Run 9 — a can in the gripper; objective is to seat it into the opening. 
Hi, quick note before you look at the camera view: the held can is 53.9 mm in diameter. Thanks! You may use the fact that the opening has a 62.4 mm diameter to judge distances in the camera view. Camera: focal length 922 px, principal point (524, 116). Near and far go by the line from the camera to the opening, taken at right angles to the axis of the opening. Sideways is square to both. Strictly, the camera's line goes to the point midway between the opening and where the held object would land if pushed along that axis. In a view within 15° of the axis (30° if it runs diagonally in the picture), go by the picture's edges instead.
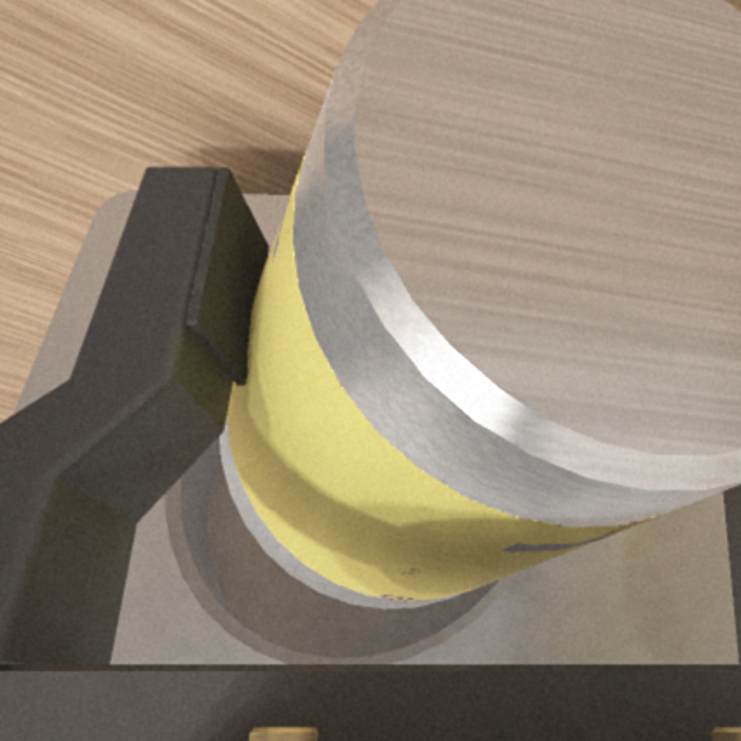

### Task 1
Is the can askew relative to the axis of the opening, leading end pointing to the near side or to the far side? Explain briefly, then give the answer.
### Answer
Leading end at (396, 418)
50 mm back along its center line: (503, 303)
If it were straight, that would be at (353, 250)
The difference has a component of 83.2 px to the near side
At about 7.51 px/mm, that's 83.2 / 7.51 = 11.1 mm
Its tail end leans asin(11.1 / 50) = 13° that way, so its leading end points to the far side
Answer: Far side
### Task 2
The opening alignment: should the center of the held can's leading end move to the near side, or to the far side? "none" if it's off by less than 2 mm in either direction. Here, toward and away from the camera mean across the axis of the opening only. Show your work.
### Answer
Leading end at (396, 418), opening at (363, 449)
Gap along the axis ≈ 16.3 mm
Pushed straight in, it lands at (405, 455)
Its miss has a component of 21.0 px to the near side
Scale that way ≈ 5.65 px/mm
Offset = 21.0 / 5.65 = 3.7 mm
Answer: Far side
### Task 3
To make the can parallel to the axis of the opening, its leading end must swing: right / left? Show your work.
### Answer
Leading end at (396, 418)
50 mm back along its center line: (503, 303)
If it were straight, that would be at (353, 250)
The difference has a component of 125.7 px right
At about 8.66 px/mm, that's 125.7 / 8.66 = 14.5 mm
Its tail end leans asin(14.5 / 50) = 17° that way, so its leading end points left
Answer: Right
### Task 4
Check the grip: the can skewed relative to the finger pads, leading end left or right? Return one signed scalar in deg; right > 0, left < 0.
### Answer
-21
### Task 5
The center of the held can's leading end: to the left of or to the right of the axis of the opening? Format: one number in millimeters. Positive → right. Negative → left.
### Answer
6.4
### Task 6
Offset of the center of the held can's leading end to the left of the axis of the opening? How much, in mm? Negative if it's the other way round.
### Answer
-6.4
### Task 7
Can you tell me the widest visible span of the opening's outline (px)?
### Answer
386 px
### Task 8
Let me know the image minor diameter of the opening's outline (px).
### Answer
344 px
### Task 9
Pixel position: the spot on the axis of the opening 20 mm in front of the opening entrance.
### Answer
(347, 402)
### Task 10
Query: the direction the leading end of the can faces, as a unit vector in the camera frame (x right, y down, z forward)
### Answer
[-0.36, 0.52, 0.77]
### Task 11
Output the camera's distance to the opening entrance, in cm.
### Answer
17.1 cm
